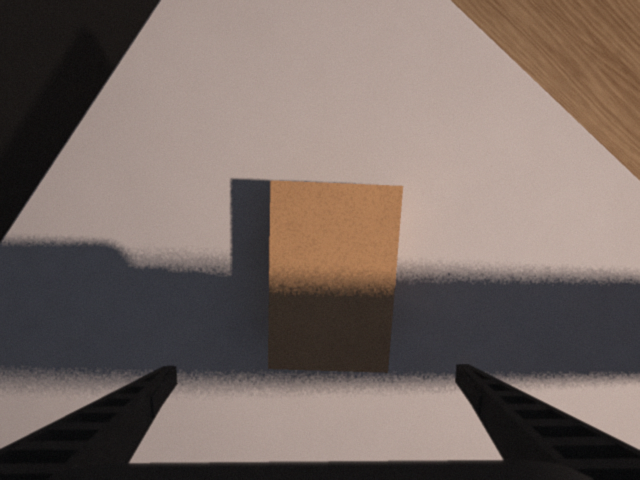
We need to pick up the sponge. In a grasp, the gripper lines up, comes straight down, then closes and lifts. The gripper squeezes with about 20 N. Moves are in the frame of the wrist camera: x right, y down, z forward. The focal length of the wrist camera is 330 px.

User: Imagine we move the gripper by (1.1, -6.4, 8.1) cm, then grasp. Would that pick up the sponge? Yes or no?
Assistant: Yes
